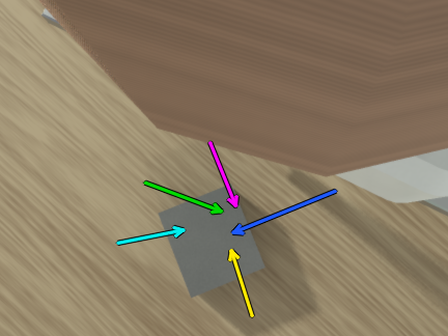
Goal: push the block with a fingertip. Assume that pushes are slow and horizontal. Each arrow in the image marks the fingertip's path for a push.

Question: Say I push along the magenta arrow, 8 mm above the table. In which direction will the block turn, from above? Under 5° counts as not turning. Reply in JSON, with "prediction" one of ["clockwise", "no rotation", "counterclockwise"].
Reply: {"prediction": "clockwise"}
